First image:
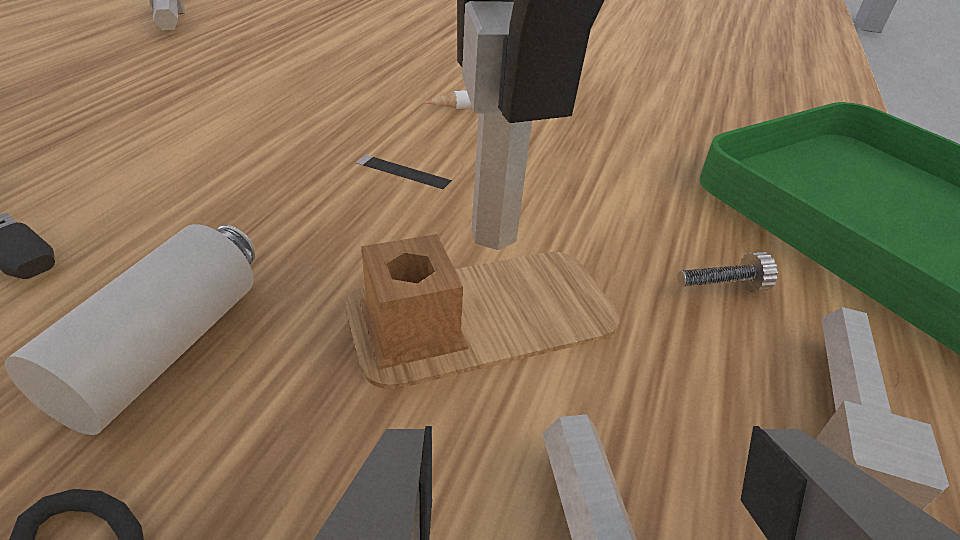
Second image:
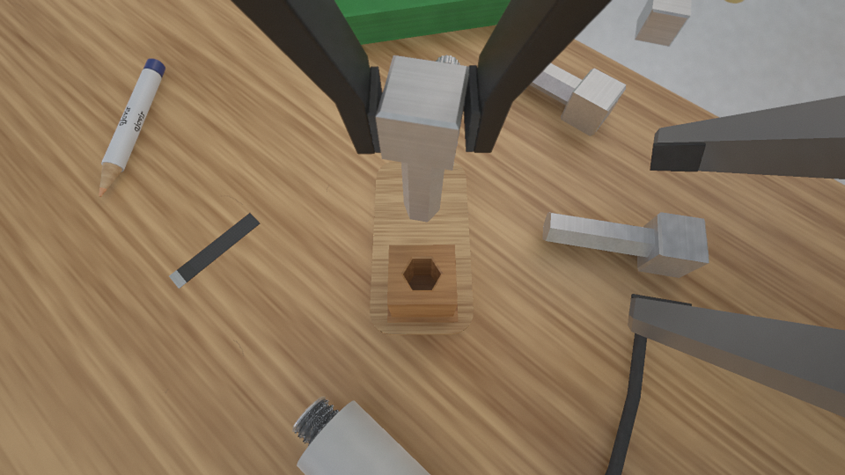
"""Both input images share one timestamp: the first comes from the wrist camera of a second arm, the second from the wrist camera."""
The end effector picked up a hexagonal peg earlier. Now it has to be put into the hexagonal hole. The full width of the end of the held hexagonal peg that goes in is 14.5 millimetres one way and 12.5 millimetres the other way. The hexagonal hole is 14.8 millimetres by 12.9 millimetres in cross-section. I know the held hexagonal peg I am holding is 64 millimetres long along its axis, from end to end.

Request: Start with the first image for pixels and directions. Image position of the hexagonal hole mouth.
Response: (410, 265)
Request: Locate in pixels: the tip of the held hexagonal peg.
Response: (493, 235)
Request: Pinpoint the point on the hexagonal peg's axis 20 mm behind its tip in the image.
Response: (499, 178)
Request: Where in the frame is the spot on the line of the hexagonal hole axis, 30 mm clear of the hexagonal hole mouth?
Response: (408, 177)
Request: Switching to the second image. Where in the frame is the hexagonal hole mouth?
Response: (422, 273)
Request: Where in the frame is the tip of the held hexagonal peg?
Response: (421, 206)
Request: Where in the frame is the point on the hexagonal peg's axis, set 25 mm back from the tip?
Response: (422, 172)
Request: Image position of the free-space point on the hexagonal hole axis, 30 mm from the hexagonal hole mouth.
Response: (421, 244)
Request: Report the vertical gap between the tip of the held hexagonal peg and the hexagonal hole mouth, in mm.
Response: 6.3
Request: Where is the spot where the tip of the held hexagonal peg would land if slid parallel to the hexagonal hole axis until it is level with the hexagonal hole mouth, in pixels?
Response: (421, 213)
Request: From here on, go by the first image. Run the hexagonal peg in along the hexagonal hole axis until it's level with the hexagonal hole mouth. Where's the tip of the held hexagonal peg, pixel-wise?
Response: (492, 251)
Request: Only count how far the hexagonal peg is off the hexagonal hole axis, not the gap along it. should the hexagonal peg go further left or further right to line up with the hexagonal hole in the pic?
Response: further left
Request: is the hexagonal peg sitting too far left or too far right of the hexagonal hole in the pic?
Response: too far right
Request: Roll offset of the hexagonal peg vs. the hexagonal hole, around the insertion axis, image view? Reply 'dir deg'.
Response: cw 11
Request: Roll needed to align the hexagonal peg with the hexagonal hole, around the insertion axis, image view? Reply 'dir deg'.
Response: ccw 11
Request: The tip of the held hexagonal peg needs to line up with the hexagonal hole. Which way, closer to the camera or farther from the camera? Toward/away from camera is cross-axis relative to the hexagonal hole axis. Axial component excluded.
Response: closer
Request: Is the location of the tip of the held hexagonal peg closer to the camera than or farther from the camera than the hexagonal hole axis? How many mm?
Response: 8.3 mm farther
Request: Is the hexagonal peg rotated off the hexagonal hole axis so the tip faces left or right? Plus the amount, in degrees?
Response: 0 deg
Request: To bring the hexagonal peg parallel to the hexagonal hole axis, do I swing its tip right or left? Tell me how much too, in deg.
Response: 0 deg
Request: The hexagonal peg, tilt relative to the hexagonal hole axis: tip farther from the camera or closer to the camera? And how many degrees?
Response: 1 deg farther
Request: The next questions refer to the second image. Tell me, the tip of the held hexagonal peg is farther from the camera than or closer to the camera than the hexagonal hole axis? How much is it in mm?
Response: 25.8 mm farther
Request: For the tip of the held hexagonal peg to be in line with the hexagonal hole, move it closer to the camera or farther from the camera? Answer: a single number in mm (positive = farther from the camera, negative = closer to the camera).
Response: -25.8
